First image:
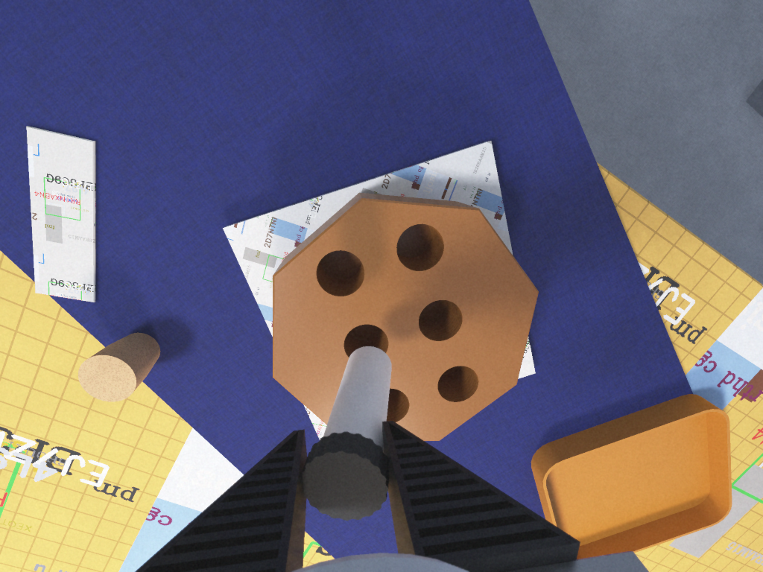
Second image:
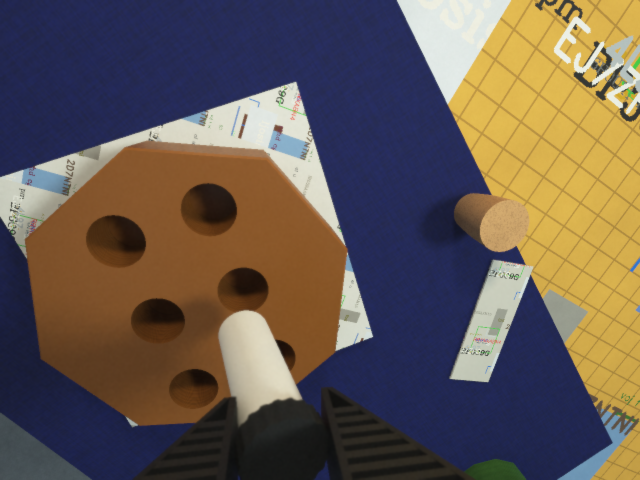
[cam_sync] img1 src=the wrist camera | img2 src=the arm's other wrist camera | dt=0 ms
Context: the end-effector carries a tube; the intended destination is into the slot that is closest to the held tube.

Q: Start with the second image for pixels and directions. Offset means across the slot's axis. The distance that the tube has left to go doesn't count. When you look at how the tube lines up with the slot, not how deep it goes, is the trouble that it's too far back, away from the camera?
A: Yes

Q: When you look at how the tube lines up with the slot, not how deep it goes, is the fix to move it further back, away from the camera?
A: No

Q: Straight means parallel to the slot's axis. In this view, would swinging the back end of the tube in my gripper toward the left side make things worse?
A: No

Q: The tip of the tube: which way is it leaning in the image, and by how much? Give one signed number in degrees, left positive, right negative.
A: 10°
